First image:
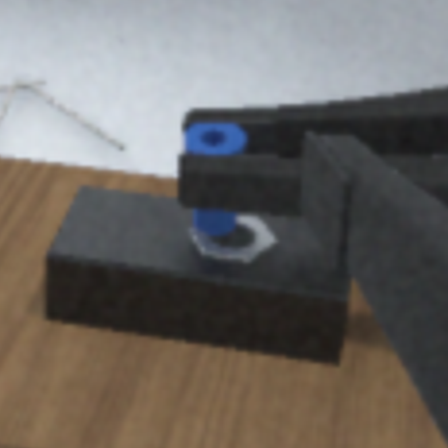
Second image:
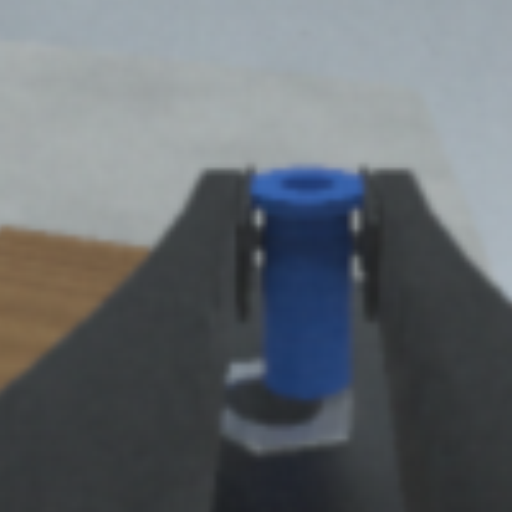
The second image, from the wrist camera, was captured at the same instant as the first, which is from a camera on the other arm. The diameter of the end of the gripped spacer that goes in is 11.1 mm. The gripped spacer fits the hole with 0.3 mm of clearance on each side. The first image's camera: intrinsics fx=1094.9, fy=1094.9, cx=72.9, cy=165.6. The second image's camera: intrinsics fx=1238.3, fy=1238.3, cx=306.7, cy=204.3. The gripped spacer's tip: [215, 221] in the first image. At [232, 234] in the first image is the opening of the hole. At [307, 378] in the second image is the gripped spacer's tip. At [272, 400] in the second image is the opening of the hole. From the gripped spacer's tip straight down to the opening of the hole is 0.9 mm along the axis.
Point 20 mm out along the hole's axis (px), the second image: [291, 251]
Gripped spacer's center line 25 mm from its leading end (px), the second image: [307, 189]
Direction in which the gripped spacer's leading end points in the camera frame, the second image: [0.00, 0.96, 0.29]
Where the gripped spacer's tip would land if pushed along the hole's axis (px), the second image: [306, 385]
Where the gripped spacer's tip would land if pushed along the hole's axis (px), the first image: [214, 224]

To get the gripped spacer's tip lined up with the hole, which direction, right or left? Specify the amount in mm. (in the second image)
Left, 4.0 mm

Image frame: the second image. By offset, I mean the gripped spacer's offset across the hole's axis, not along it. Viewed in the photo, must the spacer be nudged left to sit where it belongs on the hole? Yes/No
Yes

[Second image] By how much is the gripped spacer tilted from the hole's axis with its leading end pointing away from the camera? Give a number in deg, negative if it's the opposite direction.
-4

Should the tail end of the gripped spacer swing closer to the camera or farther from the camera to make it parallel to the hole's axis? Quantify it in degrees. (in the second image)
Closer, 4°

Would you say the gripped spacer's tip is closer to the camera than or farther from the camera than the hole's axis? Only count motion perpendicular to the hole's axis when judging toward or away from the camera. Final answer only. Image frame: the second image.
Farther

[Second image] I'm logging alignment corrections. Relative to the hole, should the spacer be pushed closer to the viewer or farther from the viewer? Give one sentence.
It should be pushed closer to the viewer.
